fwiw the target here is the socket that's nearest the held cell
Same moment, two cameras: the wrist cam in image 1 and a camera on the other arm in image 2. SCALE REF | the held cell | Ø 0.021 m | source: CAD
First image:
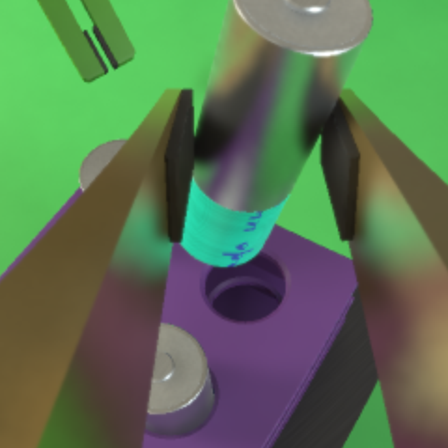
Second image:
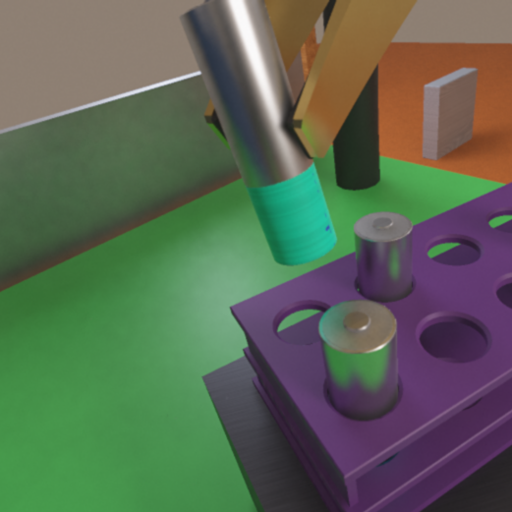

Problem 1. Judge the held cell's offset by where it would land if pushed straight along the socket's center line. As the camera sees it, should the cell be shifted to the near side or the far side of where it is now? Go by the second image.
the far side
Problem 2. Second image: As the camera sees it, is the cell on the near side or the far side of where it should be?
the near side
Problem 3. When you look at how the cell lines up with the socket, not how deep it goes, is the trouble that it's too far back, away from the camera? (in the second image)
No
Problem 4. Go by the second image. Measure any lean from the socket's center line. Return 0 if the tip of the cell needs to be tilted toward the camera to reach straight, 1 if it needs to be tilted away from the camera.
1
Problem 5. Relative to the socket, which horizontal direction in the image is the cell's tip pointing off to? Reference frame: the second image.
Right
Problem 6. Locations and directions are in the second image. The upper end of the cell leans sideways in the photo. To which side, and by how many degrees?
Left, 9°
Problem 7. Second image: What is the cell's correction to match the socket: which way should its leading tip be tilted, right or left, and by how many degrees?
Left, 9 degrees
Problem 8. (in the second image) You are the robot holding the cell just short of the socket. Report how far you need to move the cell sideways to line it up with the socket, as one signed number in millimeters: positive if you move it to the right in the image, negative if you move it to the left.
-4.4 mm
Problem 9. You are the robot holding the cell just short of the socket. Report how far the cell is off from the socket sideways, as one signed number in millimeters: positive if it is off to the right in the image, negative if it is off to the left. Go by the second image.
+4.4 mm
